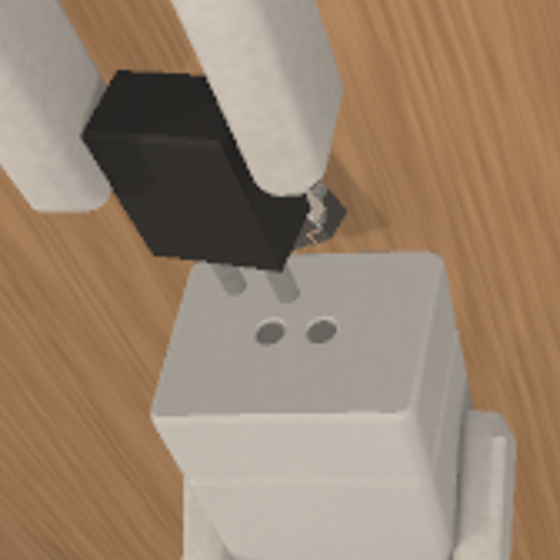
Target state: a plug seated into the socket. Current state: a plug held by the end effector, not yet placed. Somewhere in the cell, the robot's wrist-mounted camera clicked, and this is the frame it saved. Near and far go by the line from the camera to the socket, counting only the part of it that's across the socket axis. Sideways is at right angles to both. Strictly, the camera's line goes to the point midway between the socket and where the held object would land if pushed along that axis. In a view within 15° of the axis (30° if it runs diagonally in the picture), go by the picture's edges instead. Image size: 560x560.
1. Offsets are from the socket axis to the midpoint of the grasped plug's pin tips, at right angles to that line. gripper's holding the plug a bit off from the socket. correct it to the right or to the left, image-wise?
to the right
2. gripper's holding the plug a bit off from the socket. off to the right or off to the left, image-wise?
to the left
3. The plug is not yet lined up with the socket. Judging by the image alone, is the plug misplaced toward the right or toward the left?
Toward the left
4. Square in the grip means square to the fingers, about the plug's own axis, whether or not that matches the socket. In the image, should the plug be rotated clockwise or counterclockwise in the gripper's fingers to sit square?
counterclockwise
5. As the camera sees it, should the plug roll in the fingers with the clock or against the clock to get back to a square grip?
against the clock
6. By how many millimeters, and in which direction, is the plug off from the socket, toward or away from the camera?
2.9 mm toward the camera
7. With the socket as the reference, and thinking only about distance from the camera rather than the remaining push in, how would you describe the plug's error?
Closer to the camera than the target
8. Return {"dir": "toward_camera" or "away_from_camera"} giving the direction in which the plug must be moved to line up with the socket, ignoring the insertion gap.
{"dir": "away_from_camera"}
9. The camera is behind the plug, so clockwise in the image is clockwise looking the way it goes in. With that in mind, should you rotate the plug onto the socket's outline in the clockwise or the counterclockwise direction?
Rotate it in the counterclockwise direction.
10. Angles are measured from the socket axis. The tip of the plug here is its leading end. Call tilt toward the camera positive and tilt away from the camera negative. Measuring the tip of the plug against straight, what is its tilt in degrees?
-7°
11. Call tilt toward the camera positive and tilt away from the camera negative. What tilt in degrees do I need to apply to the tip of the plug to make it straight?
+7°
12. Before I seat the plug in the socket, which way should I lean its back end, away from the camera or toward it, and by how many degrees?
Away from the camera, by 7 degrees.
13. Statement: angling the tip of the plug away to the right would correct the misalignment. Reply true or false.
false
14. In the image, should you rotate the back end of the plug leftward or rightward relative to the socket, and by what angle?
Rightward, 3°
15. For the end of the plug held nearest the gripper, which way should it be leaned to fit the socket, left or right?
right
